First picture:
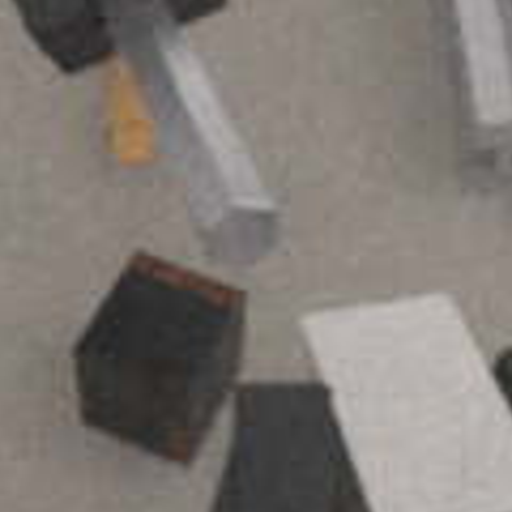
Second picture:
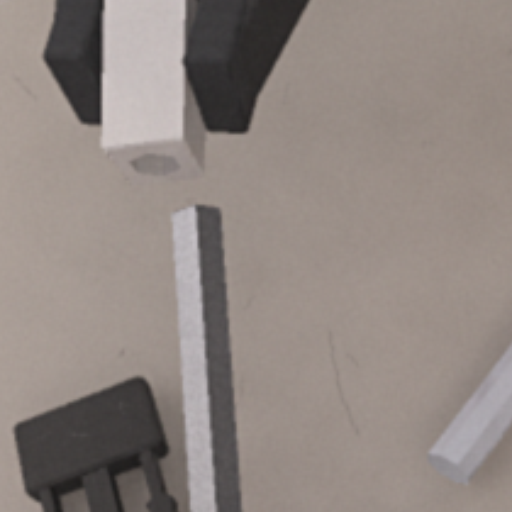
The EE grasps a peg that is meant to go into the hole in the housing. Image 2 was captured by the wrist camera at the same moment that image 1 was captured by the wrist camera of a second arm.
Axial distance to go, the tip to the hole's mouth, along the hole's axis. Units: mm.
12.0 mm
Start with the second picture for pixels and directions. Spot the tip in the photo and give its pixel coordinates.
[197, 214]
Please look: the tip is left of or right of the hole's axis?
right
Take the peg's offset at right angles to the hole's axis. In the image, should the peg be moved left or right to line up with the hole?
Left
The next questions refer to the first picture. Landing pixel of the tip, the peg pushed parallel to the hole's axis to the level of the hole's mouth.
[270, 312]
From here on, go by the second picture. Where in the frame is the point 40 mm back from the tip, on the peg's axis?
[215, 483]
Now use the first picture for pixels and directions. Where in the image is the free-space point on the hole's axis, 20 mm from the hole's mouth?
[320, 243]
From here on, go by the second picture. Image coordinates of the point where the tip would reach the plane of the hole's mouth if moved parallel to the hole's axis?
[198, 135]
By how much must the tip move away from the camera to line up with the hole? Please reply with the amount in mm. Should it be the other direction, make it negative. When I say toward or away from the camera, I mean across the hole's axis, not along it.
9.8
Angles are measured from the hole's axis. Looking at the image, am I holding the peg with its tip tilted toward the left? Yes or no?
Yes
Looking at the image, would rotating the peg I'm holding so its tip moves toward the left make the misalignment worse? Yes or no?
Yes
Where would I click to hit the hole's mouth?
[155, 165]
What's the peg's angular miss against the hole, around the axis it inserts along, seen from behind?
10 degrees clockwise
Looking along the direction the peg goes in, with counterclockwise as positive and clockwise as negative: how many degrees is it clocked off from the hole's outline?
-10°
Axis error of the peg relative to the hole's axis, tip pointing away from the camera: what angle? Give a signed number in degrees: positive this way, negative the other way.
2
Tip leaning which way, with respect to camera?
Away from the camera.
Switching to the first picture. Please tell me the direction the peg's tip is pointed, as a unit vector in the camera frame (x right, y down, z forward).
[0.29, 0.56, -0.77]
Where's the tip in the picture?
[244, 236]
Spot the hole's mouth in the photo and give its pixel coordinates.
[372, 365]
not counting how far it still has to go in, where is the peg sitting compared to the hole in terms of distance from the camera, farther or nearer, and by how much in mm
nearer, 9.8 mm
